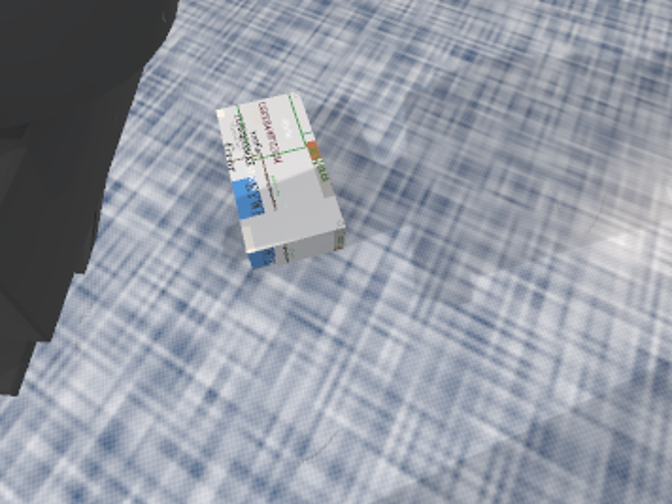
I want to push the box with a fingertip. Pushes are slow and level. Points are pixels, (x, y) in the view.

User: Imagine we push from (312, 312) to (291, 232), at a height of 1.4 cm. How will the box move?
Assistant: It slides along with almost no turn.
